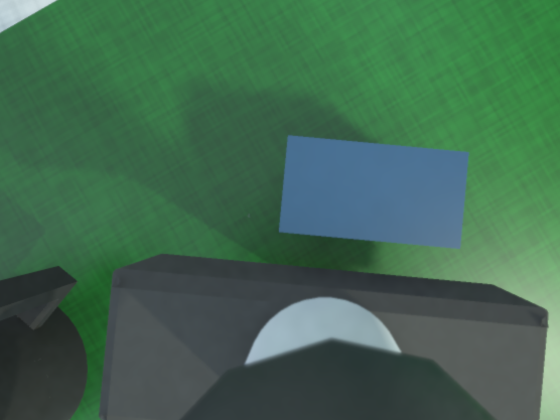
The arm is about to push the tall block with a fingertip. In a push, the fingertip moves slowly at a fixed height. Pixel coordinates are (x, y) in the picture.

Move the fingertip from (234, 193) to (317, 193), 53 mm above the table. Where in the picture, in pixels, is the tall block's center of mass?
(360, 194)

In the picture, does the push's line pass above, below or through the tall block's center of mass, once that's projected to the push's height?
Through it

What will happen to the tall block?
It slides along with almost no turn.
